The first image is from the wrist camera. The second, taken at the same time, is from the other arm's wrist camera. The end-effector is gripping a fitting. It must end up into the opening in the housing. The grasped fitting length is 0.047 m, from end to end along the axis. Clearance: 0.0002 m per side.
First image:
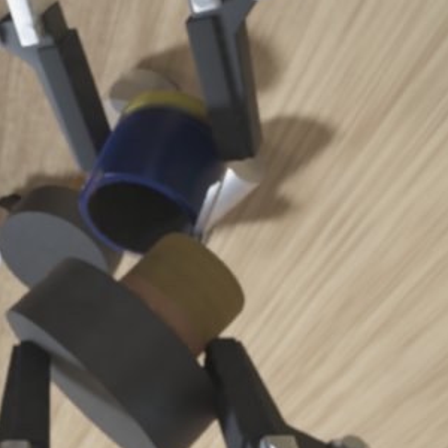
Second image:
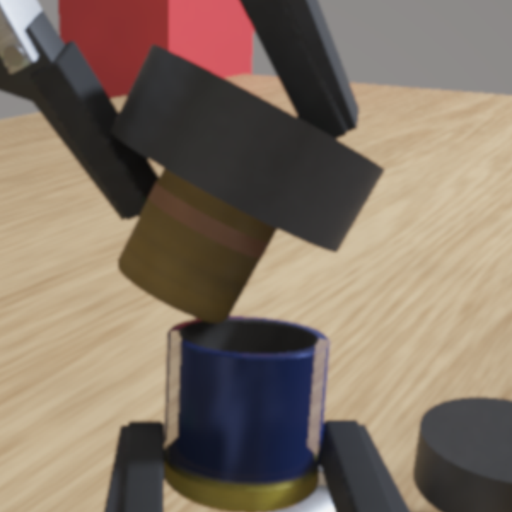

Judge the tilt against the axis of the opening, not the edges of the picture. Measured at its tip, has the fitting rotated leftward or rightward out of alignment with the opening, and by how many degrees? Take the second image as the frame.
Leftward, 26°
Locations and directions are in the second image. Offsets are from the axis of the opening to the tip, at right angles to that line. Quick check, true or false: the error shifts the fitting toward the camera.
False
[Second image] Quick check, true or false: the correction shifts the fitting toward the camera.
True
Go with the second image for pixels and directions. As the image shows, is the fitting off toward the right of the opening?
No
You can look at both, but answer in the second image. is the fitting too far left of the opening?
yes
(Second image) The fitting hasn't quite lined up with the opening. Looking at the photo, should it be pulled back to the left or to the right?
It should be pulled back to the right.
